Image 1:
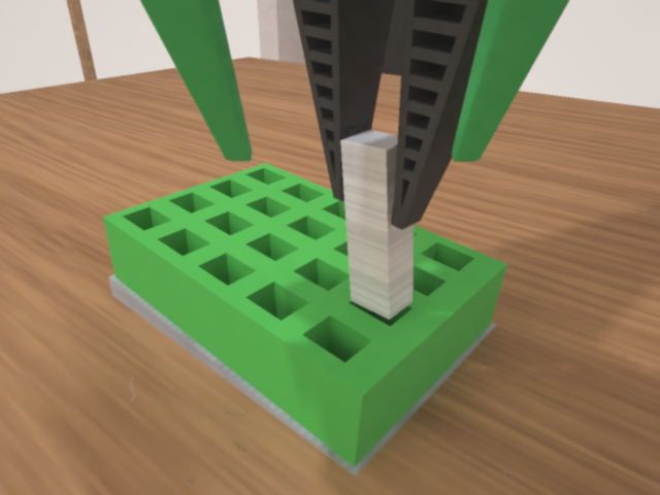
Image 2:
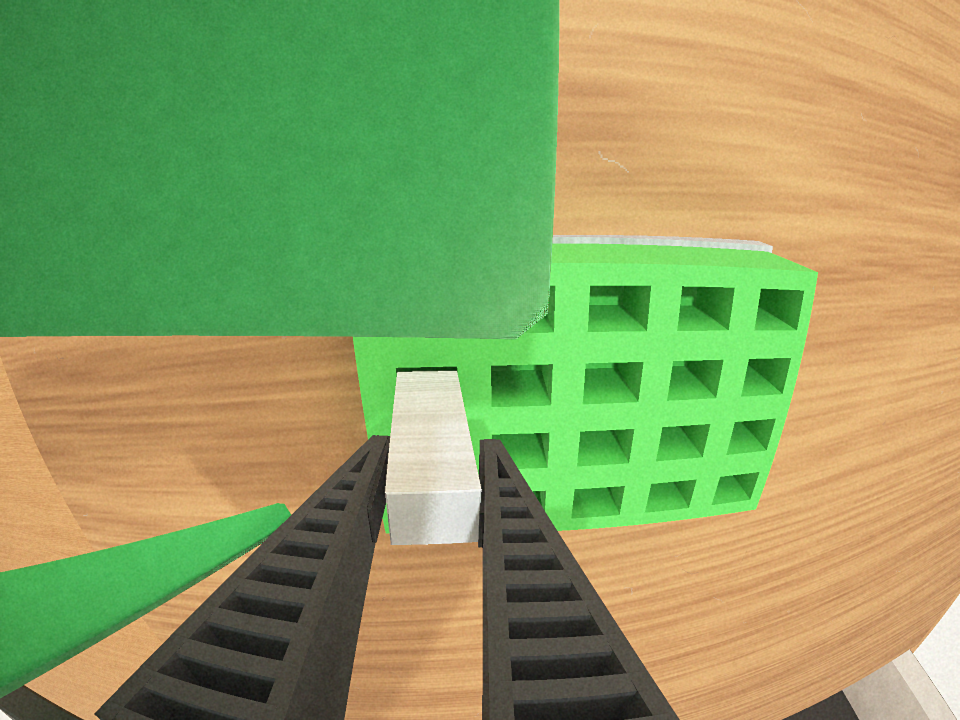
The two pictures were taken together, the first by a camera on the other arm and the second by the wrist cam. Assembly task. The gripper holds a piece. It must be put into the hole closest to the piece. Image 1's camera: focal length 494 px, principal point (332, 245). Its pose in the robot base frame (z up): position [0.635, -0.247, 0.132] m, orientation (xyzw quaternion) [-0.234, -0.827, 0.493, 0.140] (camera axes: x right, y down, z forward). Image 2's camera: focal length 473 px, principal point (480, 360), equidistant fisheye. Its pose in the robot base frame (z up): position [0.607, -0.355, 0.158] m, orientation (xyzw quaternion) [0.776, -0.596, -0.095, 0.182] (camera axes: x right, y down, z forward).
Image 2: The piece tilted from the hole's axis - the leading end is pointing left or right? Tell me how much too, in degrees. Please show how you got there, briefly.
Leading end at (427, 391)
50 mm back along its center line: (432, 486)
If it were straight, that would be at (405, 495)
The difference has a component of 24.2 px right
At about 4.61 px/mm, that's 24.2 / 4.61 = 5.2 mm
Its tail end leans asin(5.2 / 50) = 6° that way, so its leading end points left
Answer: left, 6 degrees
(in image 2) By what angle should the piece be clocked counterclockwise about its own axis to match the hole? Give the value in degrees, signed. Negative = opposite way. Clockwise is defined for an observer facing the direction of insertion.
3
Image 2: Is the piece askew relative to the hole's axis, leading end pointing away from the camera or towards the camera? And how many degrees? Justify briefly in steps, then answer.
If it were straight, the piece would be seen about 28° from end-on
It's seen about 24° from end-on
Its tail end leans 28 - 24 = 4° towards the camera, so its leading end points away from the camera
Answer: away, 4 degrees
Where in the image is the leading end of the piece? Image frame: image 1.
(381, 301)
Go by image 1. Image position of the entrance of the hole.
(380, 305)
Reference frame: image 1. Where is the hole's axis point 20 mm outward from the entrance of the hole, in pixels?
(386, 260)
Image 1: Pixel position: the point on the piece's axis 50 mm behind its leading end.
(377, 174)
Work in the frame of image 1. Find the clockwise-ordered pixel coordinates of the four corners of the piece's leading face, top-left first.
(351, 301), (374, 285), (412, 302), (389, 320)
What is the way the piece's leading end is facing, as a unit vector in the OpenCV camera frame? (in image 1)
[0.07, 0.88, 0.48]
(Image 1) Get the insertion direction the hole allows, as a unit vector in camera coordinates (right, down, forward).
[-0.05, 0.85, 0.52]
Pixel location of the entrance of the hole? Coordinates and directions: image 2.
(427, 388)
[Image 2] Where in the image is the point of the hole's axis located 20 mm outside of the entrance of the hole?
(420, 421)
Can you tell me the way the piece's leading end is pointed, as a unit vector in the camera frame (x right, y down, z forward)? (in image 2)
[-0.12, -0.35, 0.93]
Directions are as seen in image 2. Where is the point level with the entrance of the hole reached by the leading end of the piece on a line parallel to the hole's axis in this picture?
(428, 389)
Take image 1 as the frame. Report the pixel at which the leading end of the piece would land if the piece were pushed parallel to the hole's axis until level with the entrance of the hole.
(381, 305)
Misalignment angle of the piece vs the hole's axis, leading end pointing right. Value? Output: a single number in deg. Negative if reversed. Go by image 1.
7
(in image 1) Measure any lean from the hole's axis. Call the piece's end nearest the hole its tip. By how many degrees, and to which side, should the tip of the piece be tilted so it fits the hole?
7° to the left
